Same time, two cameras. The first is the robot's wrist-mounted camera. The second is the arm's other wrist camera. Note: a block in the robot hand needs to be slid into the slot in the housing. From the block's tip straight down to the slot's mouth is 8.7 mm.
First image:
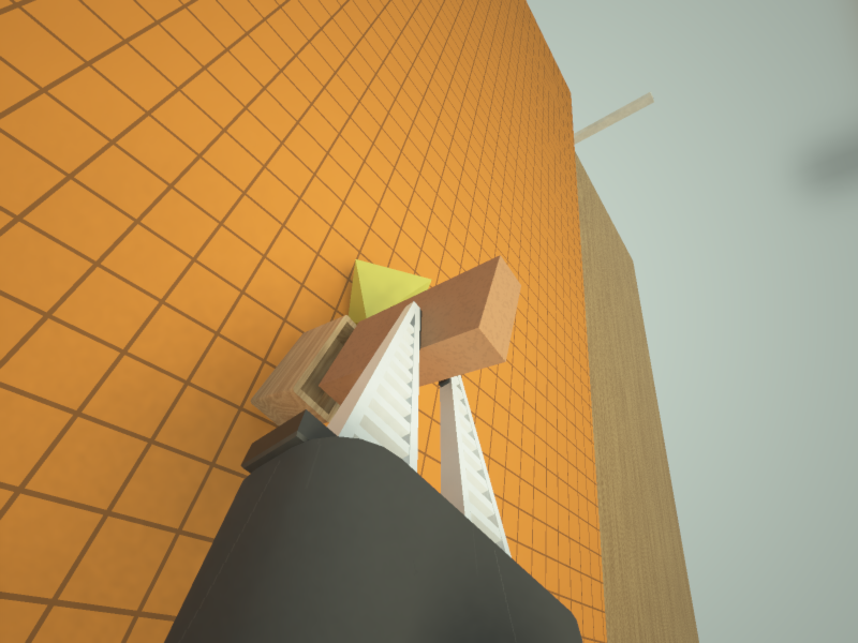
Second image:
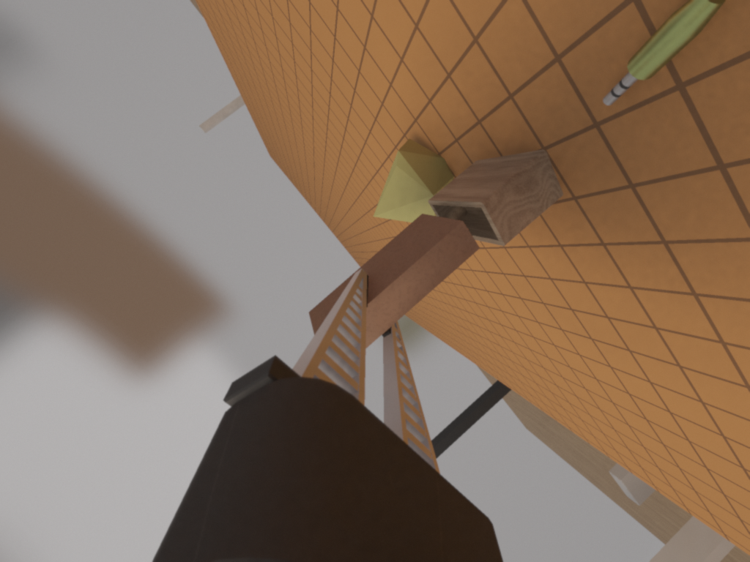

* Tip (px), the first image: [351, 362]
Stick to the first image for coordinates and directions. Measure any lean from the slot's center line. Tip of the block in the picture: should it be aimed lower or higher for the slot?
higher
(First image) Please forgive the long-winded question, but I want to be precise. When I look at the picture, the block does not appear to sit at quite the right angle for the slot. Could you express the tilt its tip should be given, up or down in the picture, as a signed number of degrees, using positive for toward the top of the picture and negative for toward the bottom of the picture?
+3°
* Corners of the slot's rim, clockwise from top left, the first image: [347, 321], [369, 346], [328, 414], [300, 388]
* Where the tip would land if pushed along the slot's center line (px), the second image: [460, 218]
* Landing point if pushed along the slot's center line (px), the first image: [340, 365]
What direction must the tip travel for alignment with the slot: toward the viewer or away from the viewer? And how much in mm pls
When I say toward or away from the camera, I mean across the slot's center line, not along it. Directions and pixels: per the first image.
1.2 mm toward
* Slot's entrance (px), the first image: [338, 365]
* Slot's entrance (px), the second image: [462, 220]
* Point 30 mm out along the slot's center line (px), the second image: [420, 256]
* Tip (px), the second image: [448, 228]
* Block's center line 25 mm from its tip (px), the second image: [413, 259]
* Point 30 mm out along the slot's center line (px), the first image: [378, 352]
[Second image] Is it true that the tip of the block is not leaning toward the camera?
No
